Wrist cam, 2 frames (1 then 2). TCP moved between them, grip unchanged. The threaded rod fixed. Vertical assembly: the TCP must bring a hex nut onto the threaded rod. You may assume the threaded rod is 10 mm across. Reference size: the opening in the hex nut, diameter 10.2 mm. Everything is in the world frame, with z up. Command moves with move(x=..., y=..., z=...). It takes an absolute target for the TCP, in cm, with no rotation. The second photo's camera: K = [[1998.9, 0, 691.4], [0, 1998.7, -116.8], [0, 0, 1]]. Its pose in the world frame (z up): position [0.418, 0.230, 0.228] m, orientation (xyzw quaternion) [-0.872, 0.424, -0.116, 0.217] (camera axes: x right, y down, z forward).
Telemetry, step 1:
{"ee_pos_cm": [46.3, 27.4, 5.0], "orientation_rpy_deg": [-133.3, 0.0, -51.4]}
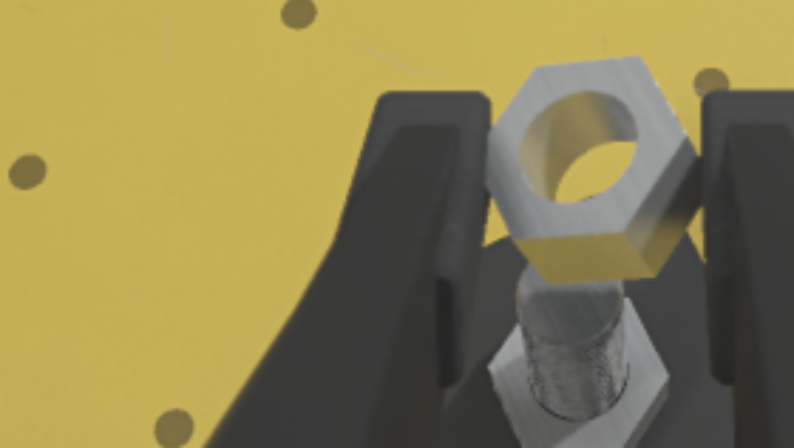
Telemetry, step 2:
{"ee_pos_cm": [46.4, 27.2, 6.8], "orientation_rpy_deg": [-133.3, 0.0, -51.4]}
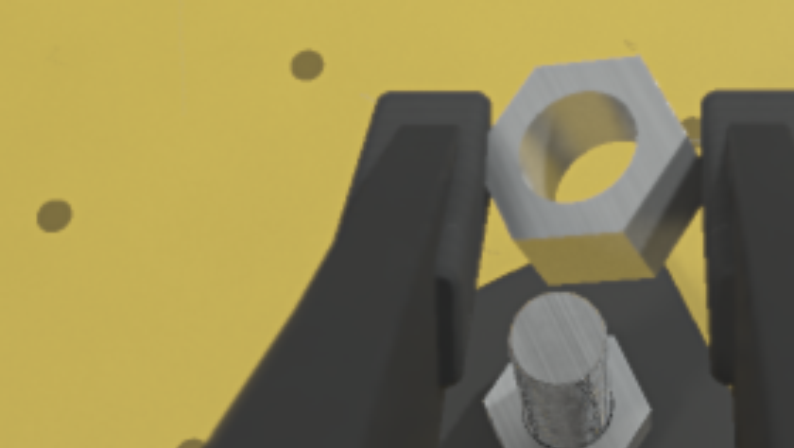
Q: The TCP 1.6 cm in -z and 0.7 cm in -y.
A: move(x=46.4, y=26.5, z=5.2)
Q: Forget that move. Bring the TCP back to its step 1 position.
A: move(x=46.3, y=27.4, z=5.0)
